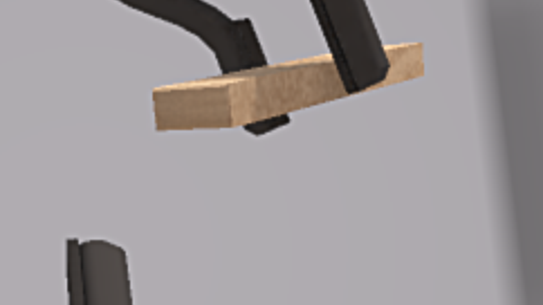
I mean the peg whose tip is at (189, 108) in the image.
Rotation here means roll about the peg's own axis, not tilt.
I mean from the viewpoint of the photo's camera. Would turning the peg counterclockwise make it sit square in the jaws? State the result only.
Yes
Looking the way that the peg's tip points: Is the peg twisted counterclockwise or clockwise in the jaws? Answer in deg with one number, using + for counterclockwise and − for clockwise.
19
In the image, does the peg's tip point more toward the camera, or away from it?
Toward
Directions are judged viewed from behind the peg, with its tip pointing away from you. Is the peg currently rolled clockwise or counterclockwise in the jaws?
Counterclockwise
